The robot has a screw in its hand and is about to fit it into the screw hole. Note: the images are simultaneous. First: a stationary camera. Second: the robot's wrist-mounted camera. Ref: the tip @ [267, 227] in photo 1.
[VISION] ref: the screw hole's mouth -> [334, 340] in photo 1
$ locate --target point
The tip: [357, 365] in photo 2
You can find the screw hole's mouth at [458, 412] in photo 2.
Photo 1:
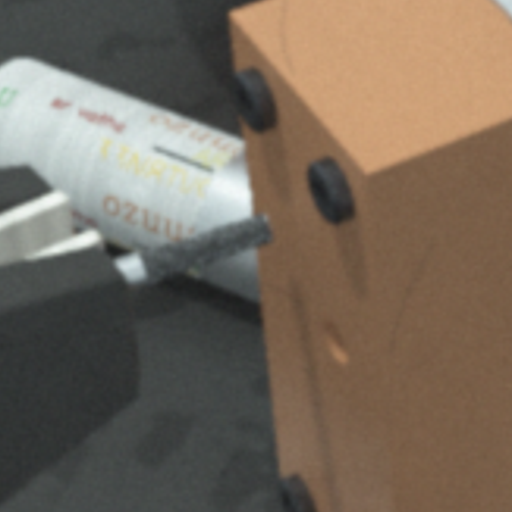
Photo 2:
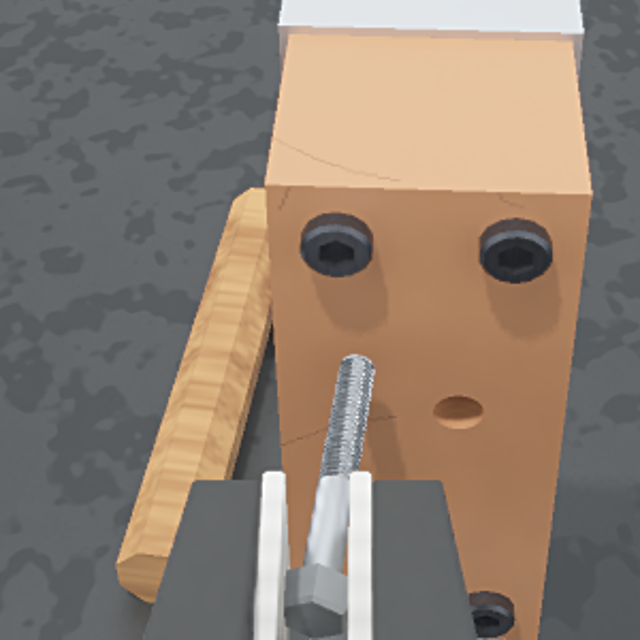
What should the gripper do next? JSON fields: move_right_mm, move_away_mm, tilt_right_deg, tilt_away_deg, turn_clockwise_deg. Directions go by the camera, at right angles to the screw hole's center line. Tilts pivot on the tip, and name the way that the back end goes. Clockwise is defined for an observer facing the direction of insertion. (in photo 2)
{"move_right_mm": 8.7, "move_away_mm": 7.4, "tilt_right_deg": 5, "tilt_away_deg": 0, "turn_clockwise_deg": 0}
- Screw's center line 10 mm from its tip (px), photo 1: [159, 263]
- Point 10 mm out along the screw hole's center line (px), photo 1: [231, 382]
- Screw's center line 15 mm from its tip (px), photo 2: [330, 524]
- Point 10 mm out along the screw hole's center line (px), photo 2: [459, 513]
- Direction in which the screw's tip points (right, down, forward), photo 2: [0.13, -0.56, 0.81]
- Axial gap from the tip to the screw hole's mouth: 1.6 mm
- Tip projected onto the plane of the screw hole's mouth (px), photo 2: [358, 351]
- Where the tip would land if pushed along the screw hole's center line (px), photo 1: [283, 221]

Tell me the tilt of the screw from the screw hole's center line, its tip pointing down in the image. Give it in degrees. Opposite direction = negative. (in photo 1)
3
